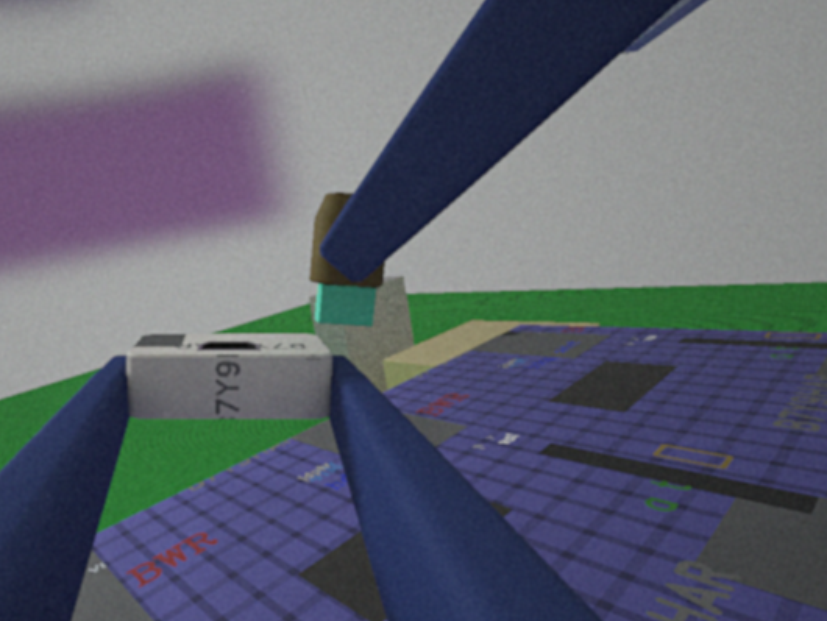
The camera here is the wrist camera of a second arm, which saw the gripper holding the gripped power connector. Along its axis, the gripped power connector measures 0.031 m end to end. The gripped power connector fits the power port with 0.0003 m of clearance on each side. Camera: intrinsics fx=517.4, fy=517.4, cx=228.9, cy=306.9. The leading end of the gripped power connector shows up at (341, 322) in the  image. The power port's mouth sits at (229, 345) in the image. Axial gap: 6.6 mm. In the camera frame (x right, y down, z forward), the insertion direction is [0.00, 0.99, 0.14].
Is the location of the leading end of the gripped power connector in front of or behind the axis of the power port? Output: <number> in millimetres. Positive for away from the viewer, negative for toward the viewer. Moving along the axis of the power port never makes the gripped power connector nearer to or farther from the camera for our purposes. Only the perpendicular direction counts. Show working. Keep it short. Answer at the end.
Tip at (341, 322), power port at (229, 345)
Gap along the axis ≈ 6.6 mm
Pushed straight in, it lands at (340, 348)
Its miss has a component of 0.3 px toward the viewer
Scale that way ≈ 0.86 px/mm
Offset = 0.3 / 0.86 = 0.3 mm
So: -0.3
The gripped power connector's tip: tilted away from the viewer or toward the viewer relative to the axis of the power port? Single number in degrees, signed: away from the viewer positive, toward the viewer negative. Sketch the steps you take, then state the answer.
If it were straight, the gripped power connector would be seen about 80° from end-on
It's seen about 83° from end-on
Its tail end leans 83 - 80 = 3° away from the viewer, so its tip points toward the viewer
So: -3
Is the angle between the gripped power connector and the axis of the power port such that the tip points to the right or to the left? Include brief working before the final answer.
Tip at (341, 322)
10 mm back along its center line: (345, 282)
If it were straight, that would be at (342, 282)
The difference has a component of 2.6 px to the right
At about 4.11 px/mm, that's 2.6 / 4.11 = 0.6 mm
Its tail end leans asin(0.6 / 10) = 3° that way, so its tip points to the left
So: left
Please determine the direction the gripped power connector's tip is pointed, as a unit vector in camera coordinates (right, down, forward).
[-0.07, 0.99, 0.11]
